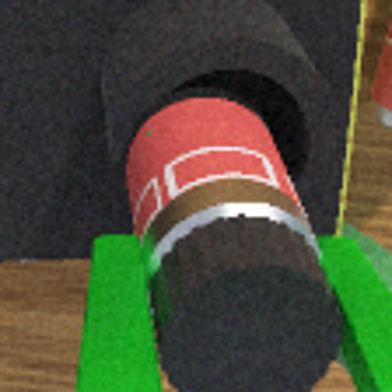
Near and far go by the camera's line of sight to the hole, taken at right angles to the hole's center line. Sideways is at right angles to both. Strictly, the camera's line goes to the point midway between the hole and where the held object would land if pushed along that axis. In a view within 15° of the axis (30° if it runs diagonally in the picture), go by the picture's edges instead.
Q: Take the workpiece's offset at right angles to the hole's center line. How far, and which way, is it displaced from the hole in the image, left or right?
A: 5.1 mm left
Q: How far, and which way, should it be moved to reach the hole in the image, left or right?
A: 5.1 mm right
